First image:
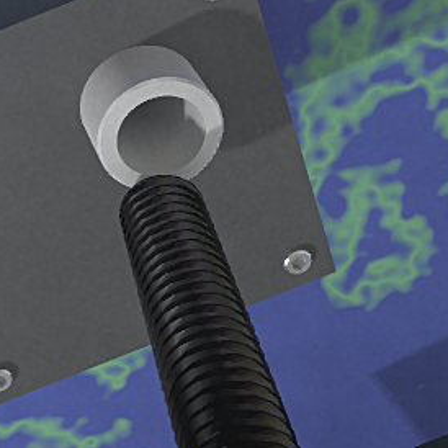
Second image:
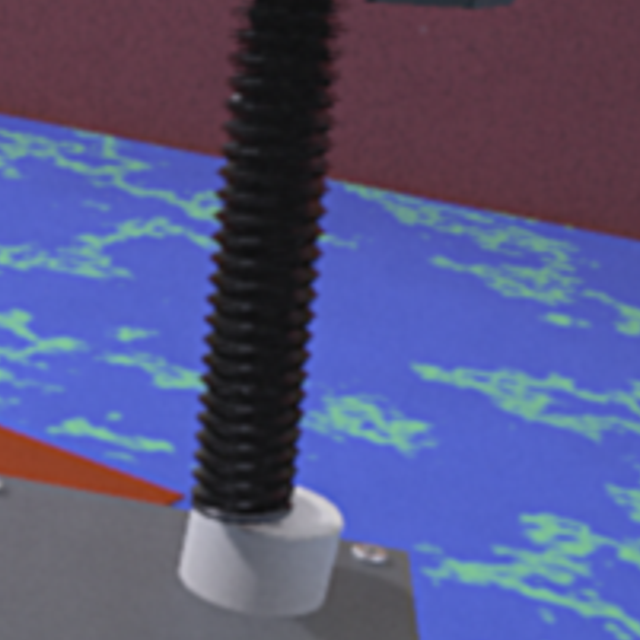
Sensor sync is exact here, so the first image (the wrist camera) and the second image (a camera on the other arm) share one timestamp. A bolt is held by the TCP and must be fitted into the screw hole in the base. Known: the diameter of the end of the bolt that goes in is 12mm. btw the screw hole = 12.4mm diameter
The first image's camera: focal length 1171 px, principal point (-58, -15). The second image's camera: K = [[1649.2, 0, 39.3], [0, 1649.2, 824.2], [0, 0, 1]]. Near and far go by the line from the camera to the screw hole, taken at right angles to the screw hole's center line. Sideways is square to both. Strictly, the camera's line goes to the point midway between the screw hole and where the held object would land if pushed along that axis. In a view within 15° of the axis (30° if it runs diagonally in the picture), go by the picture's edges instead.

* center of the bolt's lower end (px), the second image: (240, 508)
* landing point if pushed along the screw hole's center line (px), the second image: (236, 530)
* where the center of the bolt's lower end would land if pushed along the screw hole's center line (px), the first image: (155, 199)
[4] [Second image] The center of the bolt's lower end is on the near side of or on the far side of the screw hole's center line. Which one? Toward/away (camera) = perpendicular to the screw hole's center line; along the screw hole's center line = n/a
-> near side
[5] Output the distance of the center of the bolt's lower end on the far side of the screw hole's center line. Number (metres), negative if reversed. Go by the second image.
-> -0.0095
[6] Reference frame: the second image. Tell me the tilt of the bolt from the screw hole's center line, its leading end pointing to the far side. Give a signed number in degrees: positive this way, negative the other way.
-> -3
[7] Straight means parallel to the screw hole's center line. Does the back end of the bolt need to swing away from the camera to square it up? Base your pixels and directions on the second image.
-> No
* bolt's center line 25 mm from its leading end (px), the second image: (263, 277)
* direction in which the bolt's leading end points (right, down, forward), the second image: [-0.04, 0.87, 0.49]
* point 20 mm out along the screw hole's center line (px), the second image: (308, 337)
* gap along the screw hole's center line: 0.0026 m
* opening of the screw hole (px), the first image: (161, 136)
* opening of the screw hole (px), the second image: (269, 505)
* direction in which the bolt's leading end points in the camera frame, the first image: [0.00, -0.38, 0.93]
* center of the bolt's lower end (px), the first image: (161, 209)
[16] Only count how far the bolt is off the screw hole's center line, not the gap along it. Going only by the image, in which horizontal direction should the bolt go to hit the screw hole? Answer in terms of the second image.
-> Rightward
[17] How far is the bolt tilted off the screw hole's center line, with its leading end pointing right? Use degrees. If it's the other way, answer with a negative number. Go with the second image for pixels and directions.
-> 7
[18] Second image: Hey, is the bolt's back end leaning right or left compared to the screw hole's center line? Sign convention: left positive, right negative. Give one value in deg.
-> 7
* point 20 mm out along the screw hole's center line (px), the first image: (211, 220)
